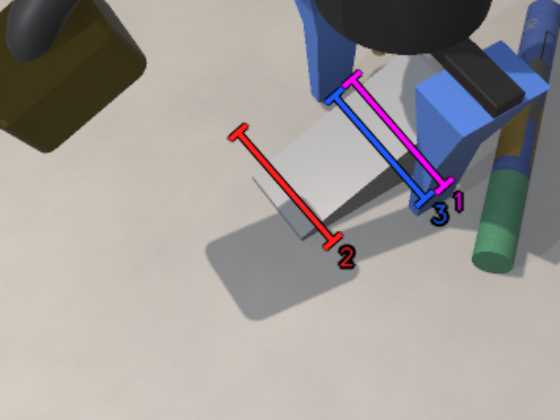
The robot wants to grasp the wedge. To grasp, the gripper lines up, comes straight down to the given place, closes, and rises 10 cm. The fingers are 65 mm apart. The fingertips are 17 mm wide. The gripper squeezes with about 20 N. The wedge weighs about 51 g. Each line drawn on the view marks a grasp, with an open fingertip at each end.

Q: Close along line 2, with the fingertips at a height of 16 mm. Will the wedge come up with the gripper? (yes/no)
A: no
